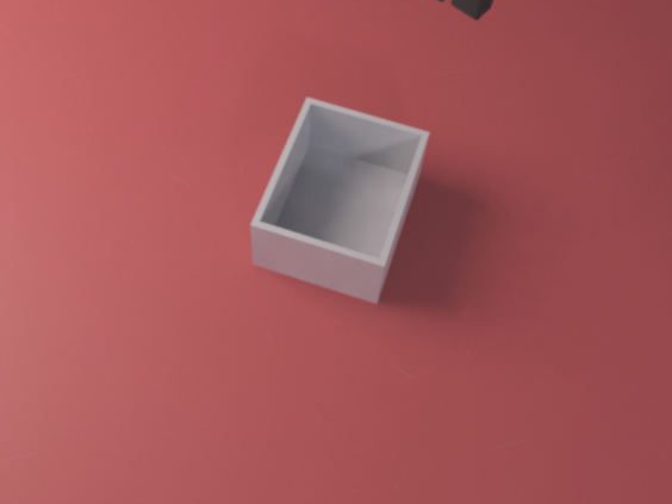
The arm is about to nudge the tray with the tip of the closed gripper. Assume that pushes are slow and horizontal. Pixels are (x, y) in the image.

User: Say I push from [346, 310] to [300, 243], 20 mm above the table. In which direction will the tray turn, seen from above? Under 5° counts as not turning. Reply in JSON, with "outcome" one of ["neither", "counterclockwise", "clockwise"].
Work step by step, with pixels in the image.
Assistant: In the image, it goes mostly up.
The center of mass is at [340, 202].
The push's line passes left of the center of mass.
Pushing up, left of the center of mass, turns it clockwise.
Answer: {"outcome": "clockwise"}
